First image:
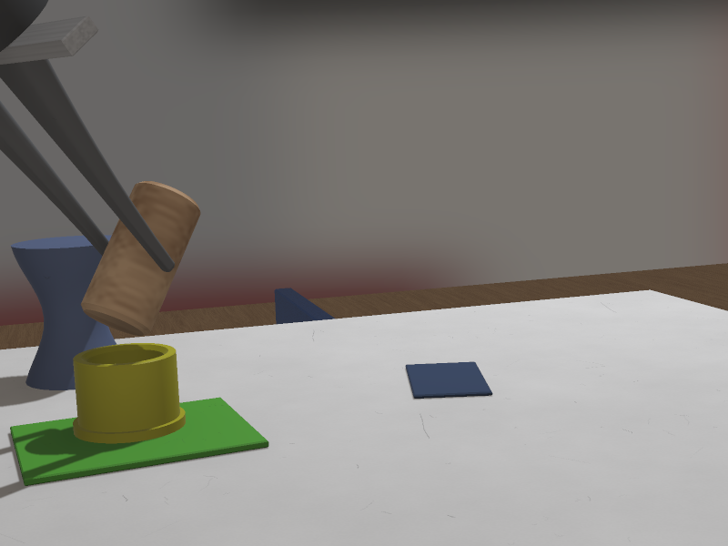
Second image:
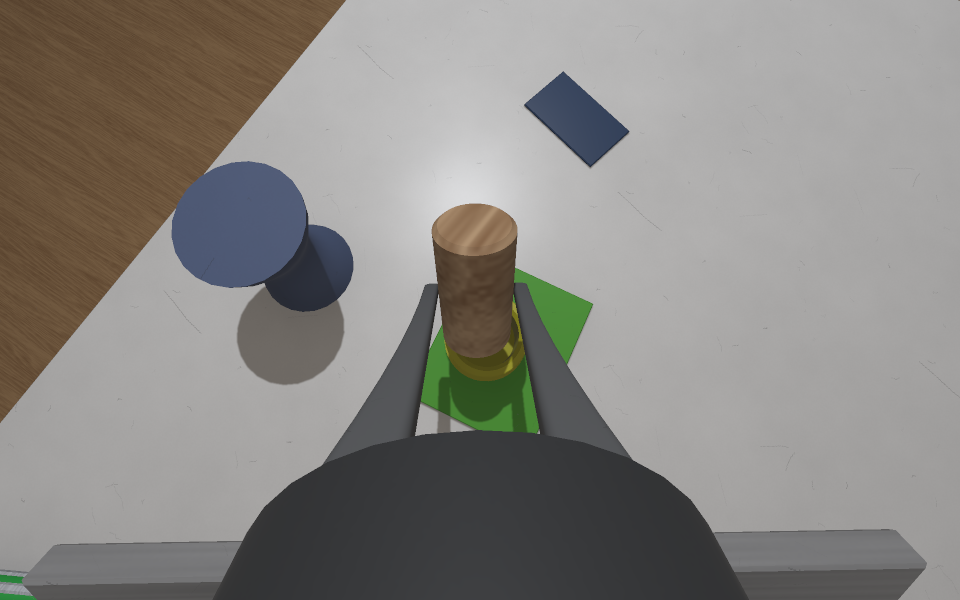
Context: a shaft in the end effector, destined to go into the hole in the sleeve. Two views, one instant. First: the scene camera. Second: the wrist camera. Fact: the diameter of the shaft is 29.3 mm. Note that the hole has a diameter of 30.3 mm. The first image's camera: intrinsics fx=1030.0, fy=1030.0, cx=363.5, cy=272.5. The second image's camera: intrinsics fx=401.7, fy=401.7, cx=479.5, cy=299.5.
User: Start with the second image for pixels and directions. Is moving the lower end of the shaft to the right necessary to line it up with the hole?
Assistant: yes
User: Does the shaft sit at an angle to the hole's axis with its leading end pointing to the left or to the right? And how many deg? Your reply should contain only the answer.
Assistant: right, 1°
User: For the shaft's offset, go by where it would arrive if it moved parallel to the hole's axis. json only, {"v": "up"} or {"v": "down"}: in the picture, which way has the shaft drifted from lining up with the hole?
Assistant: {"v": "down"}
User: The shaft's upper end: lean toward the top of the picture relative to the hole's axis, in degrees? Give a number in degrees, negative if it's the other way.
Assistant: 34
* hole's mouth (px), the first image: [124, 353]
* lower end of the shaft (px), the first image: [113, 322]
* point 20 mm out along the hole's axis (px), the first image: [121, 304]
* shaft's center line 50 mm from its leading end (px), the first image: [162, 212]
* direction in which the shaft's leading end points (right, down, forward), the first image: [-0.33, 0.90, -0.29]
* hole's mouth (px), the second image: [487, 334]
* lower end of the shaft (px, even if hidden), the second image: [476, 333]
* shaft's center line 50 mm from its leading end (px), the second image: [474, 241]
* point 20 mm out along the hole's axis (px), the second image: [488, 329]
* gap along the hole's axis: 12.1 mm
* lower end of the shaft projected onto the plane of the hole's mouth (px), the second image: [476, 336]
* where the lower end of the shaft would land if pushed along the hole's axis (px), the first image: [115, 352]
